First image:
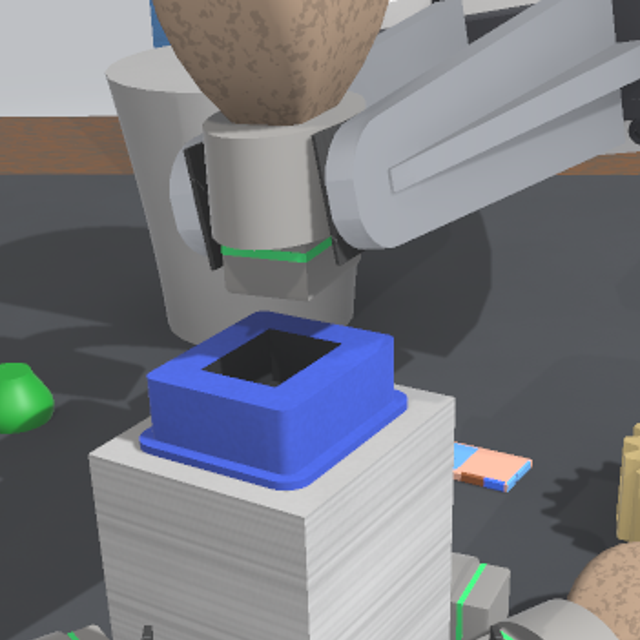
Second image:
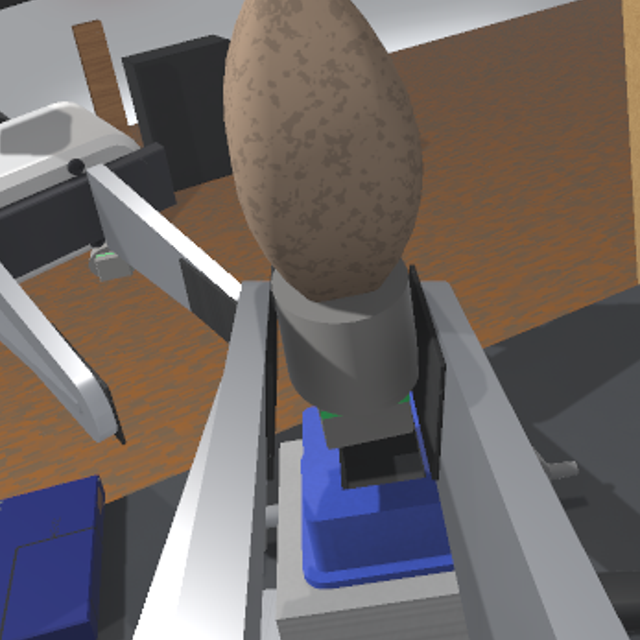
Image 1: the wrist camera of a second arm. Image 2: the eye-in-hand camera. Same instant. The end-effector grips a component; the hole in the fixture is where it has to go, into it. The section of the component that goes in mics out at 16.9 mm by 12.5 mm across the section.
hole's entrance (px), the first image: (272, 356)
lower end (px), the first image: (295, 277)
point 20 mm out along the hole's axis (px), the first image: (265, 217)
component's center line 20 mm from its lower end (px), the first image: (286, 131)
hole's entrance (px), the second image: (378, 448)
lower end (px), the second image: (360, 409)
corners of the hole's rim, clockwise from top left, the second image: (336, 422), (411, 410), (426, 477), (341, 490)
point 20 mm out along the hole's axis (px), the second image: (358, 338)
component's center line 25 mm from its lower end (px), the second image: (335, 258)
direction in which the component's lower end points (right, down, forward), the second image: [0.16, 0.92, 0.34]
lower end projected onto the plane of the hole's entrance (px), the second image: (371, 466)
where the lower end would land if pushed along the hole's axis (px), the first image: (297, 348)
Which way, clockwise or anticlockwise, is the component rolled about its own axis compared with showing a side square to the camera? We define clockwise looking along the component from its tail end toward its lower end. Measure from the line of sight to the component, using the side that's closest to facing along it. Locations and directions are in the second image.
anticlockwise
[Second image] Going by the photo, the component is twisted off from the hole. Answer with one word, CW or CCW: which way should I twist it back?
CW
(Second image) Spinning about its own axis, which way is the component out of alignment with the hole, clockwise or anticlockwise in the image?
It's out anticlockwise.
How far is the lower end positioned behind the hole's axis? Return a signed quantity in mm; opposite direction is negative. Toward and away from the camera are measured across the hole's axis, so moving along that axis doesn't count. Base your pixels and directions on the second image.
-4
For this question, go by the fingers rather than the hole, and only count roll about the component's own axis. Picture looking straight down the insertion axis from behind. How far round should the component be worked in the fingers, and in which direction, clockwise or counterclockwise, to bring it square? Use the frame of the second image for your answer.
6.7° clockwise
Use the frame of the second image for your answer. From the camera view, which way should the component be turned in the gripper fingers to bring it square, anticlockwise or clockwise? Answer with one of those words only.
clockwise
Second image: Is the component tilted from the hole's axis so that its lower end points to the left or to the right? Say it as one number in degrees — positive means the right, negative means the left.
-1.2
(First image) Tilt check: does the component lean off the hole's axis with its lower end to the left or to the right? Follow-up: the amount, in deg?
1.0 deg right
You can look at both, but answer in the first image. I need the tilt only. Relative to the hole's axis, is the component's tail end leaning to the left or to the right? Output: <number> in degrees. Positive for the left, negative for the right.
1.0
